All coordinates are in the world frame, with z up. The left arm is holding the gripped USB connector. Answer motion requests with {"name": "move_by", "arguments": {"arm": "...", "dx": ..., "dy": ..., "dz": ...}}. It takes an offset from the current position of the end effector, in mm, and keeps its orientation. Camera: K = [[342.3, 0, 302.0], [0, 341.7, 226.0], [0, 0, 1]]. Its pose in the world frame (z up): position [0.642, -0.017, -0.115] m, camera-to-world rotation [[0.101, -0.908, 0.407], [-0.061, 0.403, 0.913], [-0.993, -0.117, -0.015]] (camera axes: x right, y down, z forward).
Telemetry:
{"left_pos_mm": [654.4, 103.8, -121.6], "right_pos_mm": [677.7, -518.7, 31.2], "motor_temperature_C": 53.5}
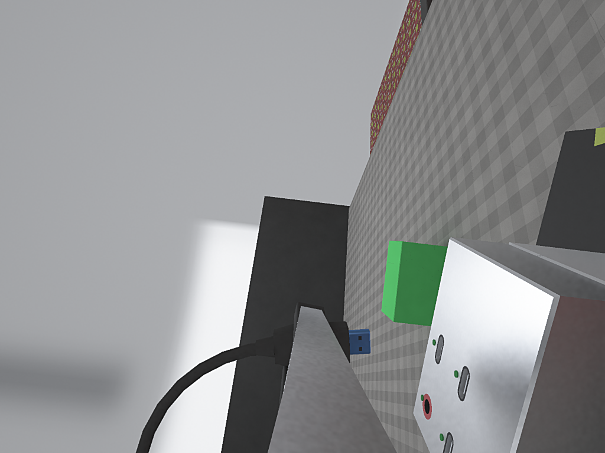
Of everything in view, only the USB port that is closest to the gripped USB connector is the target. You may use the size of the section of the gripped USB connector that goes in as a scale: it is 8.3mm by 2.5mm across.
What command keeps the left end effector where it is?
{"name": "move_by", "arguments": {"arm": "left", "dx": 0.0, "dy": 0.0, "dz": 0.0}}
